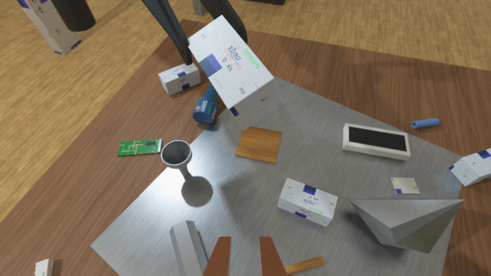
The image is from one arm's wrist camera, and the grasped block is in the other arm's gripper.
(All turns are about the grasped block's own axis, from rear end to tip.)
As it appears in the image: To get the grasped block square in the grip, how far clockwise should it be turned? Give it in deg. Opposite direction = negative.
+23
